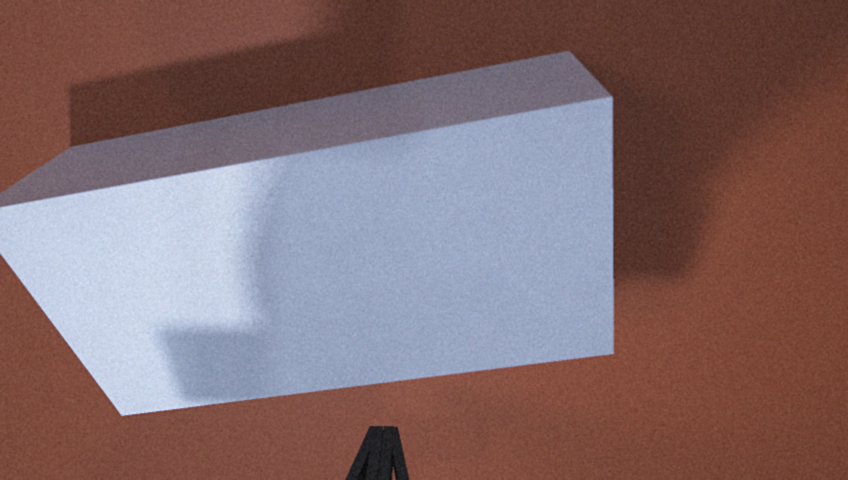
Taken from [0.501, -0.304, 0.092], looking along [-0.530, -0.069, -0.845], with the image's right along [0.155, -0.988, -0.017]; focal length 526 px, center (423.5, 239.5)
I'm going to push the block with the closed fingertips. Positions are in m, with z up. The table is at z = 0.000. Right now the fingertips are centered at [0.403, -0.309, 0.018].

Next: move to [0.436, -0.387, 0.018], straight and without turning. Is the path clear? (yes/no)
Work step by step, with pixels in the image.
Path of the gripper's tip: [384, 432] to [794, 371]
Height above the table: 0.018 m to 0.018 m
Nothing is in the way.
Answer: yes

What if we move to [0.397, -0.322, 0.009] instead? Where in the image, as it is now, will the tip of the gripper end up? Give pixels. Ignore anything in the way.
[435, 425]
